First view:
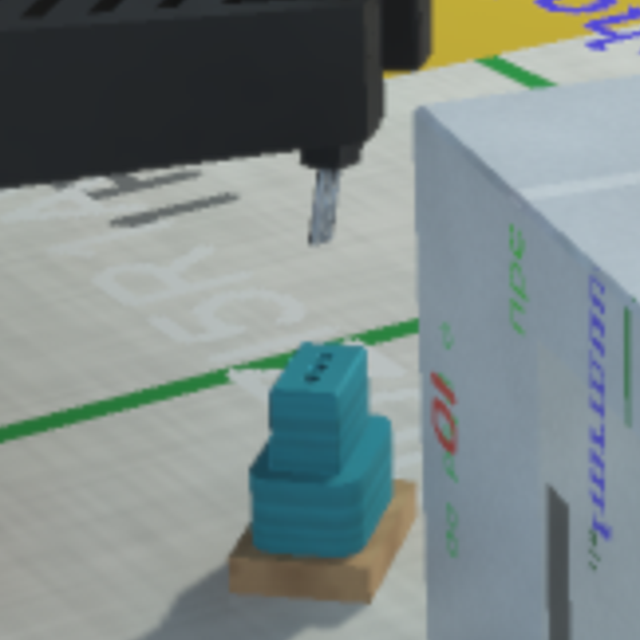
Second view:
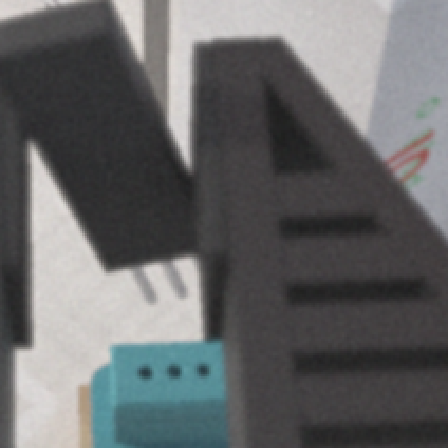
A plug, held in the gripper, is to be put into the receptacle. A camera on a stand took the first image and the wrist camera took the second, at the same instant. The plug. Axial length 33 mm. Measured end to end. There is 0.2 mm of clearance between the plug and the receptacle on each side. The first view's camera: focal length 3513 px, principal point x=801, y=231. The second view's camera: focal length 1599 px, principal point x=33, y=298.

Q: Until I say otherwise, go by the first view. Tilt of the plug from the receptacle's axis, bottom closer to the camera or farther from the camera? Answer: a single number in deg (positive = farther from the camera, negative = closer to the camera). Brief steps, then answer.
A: If it were straight, the plug would be seen about 68° from end-on
It's seen about 82° from end-on
Its rear end leans 82 - 68 = 14° farther from the camera, so its bottom points closer to the camera
Answer: -14
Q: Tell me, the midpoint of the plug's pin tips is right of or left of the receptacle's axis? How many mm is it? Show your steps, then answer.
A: Bottom at x=320, y=242, receptacle at x=318, y=367
Gap along the axis ≈ 12.5 mm
Pushed straight in, it lands at x=325, y=369
Its miss has a component of 7.0 px right
Scale that way ≈ 11.1 px/mm
Offset = 7.0 / 11.1 = 0.6 mm
Answer: 0.6 mm right
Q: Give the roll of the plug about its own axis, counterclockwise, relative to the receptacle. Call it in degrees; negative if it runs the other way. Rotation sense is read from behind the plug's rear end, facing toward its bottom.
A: 0
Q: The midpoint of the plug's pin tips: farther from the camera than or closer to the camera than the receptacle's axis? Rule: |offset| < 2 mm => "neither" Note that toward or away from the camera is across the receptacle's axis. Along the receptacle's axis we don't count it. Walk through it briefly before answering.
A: The first view: bottom at x=320, y=242, receptacle at x=318, y=367
The second view: bottom at x=182, y=294, receptacle at x=175, y=371
Let g be the gap along the axis, d the offset away from the first view's camera, and s the offset to the right in the first view
s ≈ 0.6 mm
In the first view it looks 11.2 mm out along the axis: 0.91 g + 0.4 d = 11.2
In the second view it looks 0.4 mm across the axis (right is positive): -0.94 d - 0.35 s = 0.4
Solving: g = 12.6 mm, d = -0.6 mm
Answer: neither
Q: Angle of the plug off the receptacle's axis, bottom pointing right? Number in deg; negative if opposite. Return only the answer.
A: -9
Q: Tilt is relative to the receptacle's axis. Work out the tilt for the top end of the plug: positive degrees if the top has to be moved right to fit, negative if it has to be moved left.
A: -9°
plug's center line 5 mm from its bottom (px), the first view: x=327, y=187
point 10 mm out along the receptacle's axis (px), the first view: x=314, y=266
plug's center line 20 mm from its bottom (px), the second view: x=108, y=147
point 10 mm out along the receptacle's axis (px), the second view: x=176, y=317
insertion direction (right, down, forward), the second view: [0.07, 0.48, 0.87]
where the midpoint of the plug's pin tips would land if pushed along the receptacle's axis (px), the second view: x=180, y=363
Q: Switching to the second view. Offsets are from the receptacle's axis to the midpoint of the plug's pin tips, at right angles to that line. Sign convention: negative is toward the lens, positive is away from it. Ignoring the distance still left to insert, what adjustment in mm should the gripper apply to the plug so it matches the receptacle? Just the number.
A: -0.8
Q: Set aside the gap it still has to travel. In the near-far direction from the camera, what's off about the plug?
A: It's too far from the camera.
